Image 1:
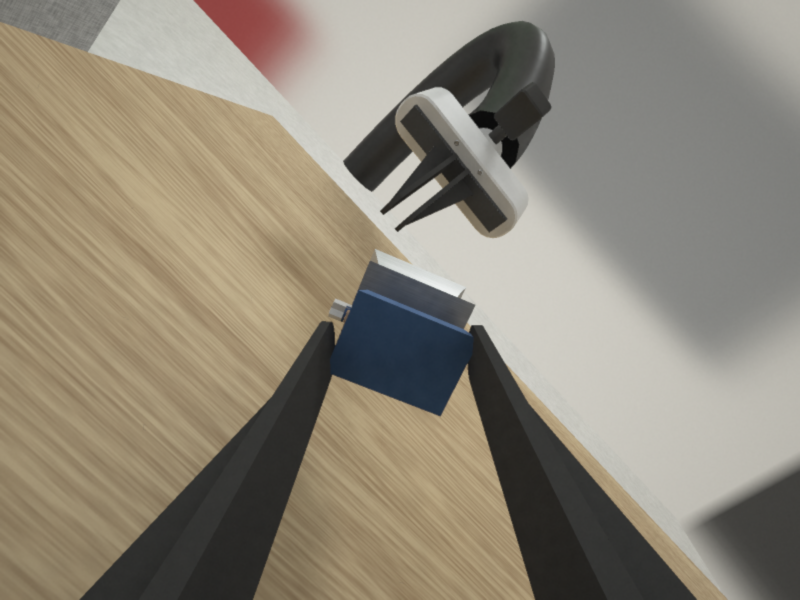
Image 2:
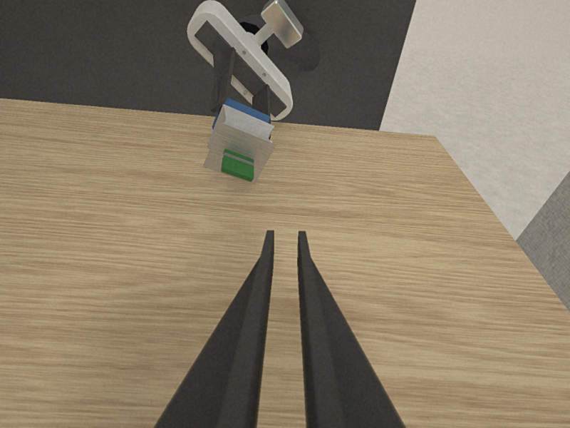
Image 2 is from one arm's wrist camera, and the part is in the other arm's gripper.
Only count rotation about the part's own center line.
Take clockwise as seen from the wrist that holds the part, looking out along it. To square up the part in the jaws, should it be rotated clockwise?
no
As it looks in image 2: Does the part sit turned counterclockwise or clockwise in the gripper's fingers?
counterclockwise
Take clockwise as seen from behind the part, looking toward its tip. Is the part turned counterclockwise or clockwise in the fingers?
clockwise
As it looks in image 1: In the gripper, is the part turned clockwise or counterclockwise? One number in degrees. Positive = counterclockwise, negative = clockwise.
-22
